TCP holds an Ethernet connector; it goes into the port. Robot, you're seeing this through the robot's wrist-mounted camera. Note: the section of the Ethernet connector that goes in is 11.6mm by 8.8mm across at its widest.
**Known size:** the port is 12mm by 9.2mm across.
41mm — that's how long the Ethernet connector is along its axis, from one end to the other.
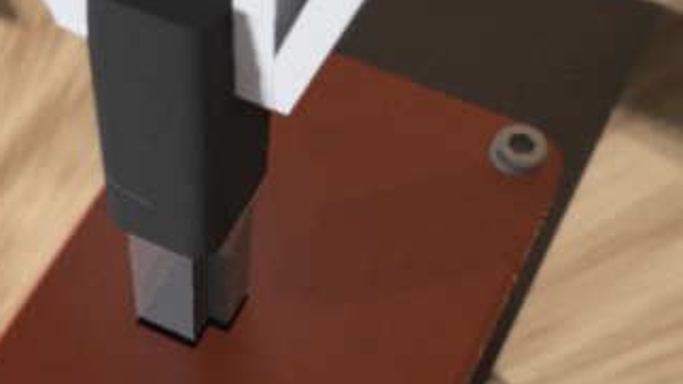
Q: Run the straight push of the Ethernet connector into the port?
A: Yes. It's lined up and straight, so push it straight in.
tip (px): x=191, y=286
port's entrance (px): x=191, y=293
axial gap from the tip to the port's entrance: 1.4 mm
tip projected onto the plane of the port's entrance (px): x=191, y=293
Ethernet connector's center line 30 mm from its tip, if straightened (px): x=185, y=71
